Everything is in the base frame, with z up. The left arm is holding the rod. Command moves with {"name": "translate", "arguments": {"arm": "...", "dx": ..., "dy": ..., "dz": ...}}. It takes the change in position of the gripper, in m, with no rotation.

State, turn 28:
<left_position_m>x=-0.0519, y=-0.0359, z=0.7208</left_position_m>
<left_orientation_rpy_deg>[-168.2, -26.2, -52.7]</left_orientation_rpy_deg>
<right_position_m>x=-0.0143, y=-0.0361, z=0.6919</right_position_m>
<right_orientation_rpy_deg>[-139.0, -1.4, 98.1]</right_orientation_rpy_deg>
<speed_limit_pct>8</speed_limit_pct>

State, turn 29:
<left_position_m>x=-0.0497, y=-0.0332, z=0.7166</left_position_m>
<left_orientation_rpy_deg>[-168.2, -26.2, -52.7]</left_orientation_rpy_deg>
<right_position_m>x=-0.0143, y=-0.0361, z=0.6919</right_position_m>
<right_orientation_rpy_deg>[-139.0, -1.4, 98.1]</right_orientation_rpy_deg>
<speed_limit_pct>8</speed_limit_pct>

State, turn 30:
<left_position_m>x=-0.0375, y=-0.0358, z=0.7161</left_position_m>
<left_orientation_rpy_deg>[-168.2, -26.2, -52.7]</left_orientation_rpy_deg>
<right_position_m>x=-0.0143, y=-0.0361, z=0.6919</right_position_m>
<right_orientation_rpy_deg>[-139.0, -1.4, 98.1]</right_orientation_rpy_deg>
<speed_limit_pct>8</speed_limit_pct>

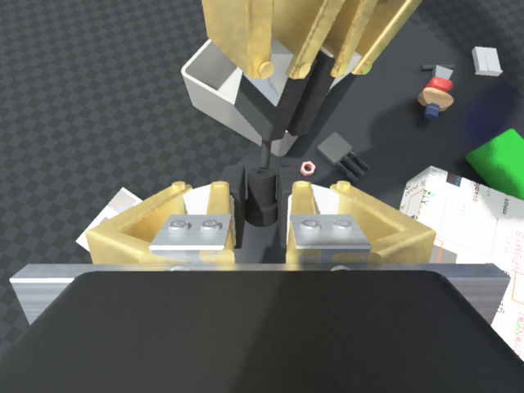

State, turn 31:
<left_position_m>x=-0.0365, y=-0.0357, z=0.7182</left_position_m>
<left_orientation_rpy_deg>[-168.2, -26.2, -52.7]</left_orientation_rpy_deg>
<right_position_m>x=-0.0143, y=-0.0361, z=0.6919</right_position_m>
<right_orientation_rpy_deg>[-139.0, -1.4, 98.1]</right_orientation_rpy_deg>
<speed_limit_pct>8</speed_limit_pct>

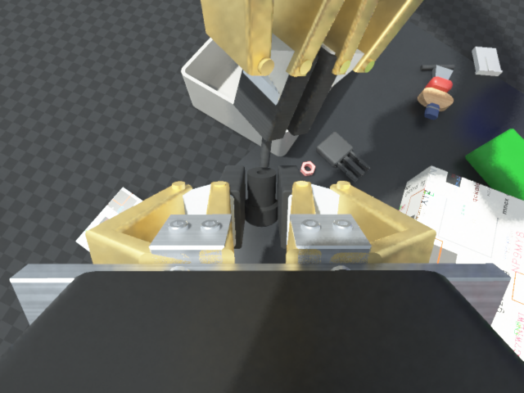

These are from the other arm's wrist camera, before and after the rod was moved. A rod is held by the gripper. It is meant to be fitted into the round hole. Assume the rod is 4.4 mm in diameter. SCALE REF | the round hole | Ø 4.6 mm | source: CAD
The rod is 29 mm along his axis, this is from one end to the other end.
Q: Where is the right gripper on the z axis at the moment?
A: 0.6919 m
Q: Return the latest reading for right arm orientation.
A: [-139.0, -1.4, 98.1]
